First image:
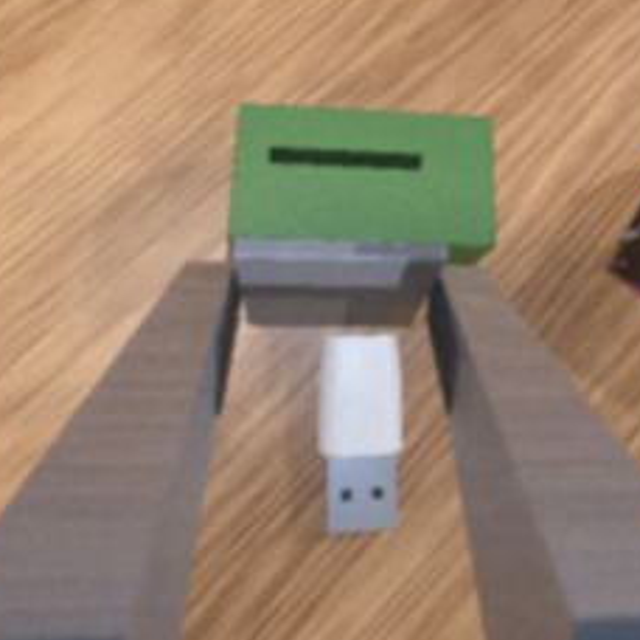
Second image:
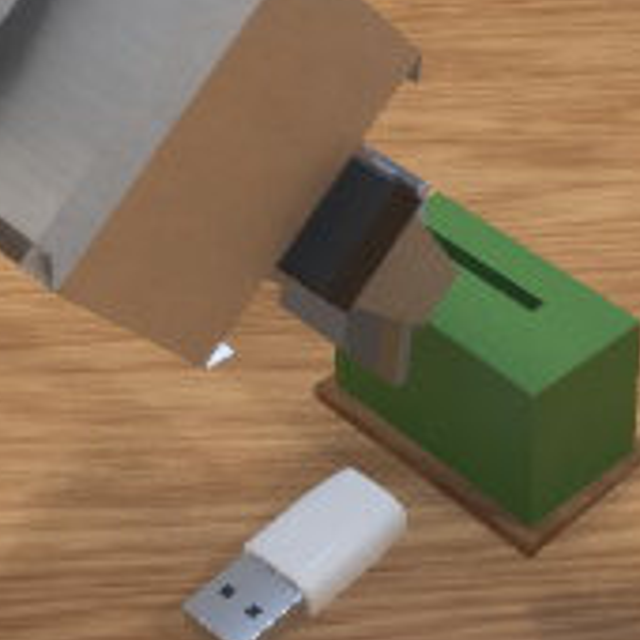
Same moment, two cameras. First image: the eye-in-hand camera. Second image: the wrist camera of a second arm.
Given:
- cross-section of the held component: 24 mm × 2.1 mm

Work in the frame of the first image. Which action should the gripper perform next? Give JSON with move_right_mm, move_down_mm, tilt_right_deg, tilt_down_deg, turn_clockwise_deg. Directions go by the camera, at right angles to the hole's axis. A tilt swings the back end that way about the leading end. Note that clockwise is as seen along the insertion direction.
{"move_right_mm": 1.6, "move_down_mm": -25.1, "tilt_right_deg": 0, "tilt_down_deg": 9, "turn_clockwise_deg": 1}
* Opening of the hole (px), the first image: [345, 158]
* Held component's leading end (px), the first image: [330, 320]
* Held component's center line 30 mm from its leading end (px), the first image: [340, 254]
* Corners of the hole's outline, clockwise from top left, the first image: [268, 146], [421, 153], [421, 170], [267, 163]
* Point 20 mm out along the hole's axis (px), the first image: [353, 117]
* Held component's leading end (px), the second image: [341, 343]
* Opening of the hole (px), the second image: [478, 268]
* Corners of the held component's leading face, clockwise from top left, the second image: [278, 306], [290, 301], [406, 382], [394, 388]
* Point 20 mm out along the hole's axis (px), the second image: [478, 158]
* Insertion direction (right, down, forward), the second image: [-0.05, 0.80, 0.60]
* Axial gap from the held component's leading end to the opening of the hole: 0.3 mm
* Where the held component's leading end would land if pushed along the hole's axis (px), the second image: [341, 345]
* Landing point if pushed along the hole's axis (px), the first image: [330, 320]
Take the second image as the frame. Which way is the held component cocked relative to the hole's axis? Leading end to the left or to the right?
Left
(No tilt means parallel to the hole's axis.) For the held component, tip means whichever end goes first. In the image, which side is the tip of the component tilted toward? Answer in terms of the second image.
Left
